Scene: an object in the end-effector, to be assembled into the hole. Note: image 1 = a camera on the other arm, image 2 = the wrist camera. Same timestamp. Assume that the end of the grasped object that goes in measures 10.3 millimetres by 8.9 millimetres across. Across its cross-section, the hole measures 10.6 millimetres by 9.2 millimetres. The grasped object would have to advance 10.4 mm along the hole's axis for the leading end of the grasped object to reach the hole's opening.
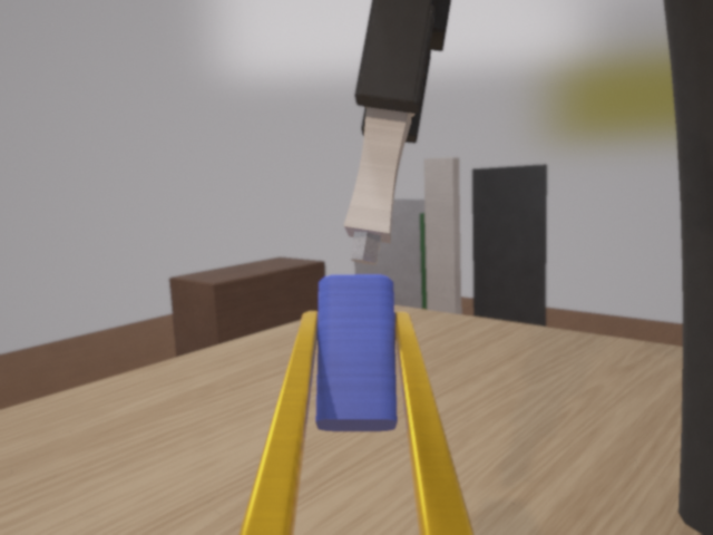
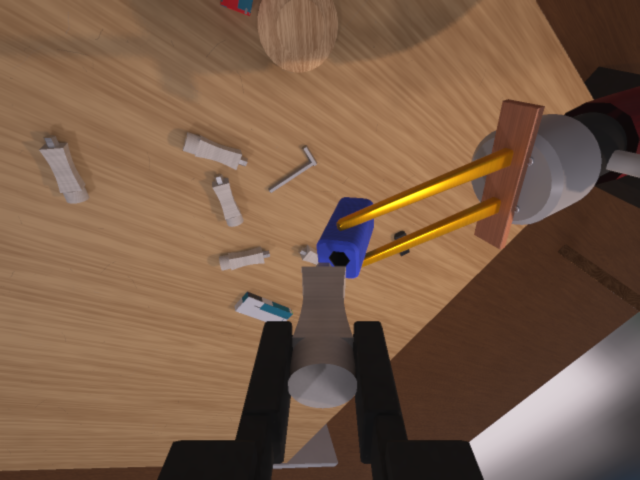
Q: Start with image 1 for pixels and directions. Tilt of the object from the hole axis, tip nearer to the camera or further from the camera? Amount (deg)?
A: further, 17 degrees
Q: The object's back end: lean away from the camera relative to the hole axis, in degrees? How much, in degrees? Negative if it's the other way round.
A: -17
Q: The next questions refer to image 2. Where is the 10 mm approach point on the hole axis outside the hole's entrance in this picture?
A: (333, 272)
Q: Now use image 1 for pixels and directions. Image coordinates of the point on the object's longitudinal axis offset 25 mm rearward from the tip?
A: (375, 190)
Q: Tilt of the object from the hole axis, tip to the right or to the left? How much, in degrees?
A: left, 10 degrees
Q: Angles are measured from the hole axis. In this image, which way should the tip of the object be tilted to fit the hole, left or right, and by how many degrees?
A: Right, 10 degrees
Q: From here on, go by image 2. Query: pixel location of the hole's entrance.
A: (339, 259)
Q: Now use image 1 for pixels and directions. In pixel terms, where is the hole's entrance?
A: (360, 285)
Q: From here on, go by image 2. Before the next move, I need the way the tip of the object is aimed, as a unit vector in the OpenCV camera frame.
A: [0.00, -0.43, 0.90]
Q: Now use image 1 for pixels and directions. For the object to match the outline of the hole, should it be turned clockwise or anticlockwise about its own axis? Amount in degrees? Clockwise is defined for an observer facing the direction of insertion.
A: anticlockwise, 3 degrees
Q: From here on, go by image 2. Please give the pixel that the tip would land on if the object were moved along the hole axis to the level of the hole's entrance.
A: (329, 256)
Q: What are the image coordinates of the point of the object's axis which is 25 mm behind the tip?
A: (323, 301)
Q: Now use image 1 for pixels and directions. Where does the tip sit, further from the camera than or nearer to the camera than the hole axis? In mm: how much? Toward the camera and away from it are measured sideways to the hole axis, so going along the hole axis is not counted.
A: further, 4.8 mm
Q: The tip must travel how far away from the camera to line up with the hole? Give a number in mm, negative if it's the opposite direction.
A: -4.8
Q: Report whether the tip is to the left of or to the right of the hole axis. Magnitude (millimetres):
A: right, 1.0 mm
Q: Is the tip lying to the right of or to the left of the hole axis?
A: right
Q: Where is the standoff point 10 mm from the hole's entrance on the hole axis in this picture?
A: (360, 257)
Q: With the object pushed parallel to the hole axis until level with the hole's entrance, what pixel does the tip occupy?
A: (363, 290)
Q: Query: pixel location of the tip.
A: (363, 261)
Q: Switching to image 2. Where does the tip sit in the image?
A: (323, 270)
